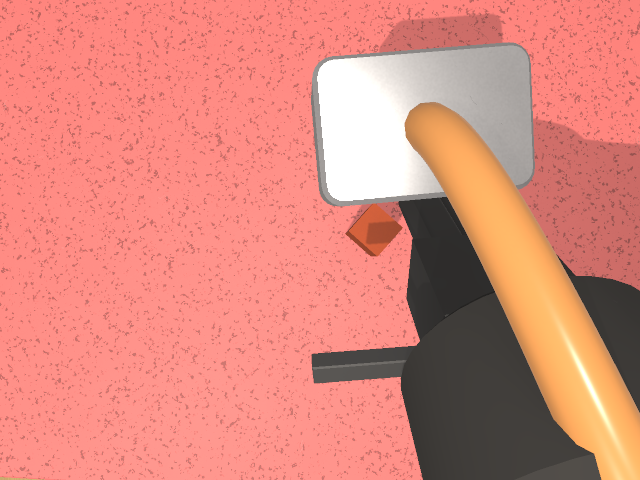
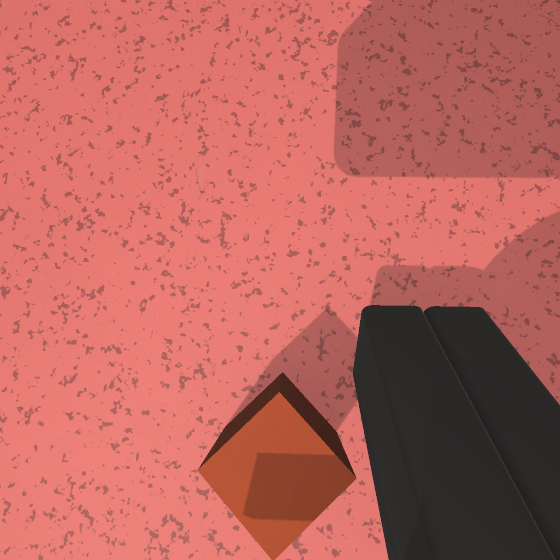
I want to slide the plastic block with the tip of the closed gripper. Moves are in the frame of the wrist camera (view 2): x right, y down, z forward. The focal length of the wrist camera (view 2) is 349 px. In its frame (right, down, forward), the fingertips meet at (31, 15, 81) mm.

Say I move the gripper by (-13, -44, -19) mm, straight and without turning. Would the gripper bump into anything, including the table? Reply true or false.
false

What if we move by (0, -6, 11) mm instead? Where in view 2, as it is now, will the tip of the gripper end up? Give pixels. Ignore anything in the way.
(397, 312)
